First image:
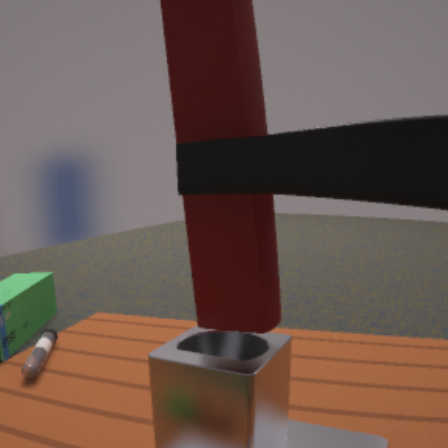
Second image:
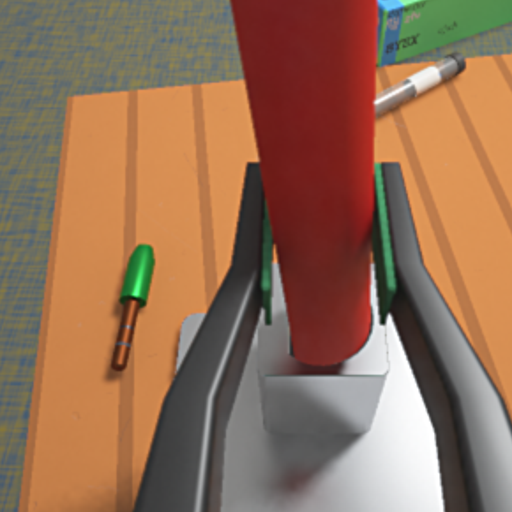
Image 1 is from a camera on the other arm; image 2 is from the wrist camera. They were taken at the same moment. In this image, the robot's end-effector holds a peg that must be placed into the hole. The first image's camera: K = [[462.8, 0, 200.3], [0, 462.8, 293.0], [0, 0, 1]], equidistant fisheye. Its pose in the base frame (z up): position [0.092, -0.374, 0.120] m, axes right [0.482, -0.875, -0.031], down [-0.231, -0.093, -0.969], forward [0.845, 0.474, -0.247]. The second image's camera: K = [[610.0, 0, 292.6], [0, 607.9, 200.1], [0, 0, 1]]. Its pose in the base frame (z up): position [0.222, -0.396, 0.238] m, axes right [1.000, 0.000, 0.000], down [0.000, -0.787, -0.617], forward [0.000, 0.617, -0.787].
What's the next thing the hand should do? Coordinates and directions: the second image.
Tilt the peg's tail end 5° right, pivoting on its tip. Move the peg 7.0 mm farther from the camera. Then guide it straight in.
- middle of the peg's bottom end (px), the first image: (239, 322)
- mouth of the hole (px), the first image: (222, 344)
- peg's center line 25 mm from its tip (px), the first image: (233, 252)
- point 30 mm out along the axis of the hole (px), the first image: (221, 262)
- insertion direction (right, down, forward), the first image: [0.03, 0.97, 0.25]
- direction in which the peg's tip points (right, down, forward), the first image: [0.11, 0.95, 0.30]
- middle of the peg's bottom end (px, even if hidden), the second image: (321, 321)
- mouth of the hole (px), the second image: (321, 315)
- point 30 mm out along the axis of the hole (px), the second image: (325, 266)
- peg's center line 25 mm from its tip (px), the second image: (317, 276)
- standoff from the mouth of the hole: 9.4 mm
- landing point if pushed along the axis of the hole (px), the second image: (320, 335)
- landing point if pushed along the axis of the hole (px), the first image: (239, 348)
